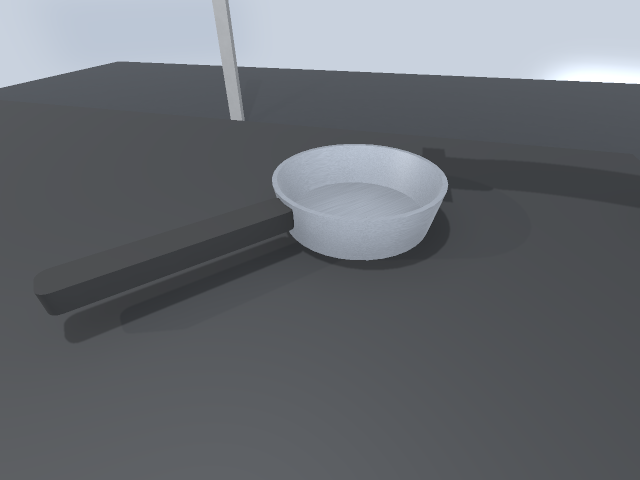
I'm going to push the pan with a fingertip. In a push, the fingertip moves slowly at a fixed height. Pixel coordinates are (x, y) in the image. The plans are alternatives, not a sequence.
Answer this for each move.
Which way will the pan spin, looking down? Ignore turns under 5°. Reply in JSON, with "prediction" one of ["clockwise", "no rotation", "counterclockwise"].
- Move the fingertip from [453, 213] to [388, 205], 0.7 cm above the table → {"prediction": "counterclockwise"}
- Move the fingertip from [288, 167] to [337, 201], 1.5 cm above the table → {"prediction": "no rotation"}
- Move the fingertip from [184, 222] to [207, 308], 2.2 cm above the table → {"prediction": "counterclockwise"}
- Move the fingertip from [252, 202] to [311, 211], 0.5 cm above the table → {"prediction": "no rotation"}
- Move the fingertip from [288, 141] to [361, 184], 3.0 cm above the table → {"prediction": "clockwise"}
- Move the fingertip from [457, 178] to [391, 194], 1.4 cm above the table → {"prediction": "no rotation"}
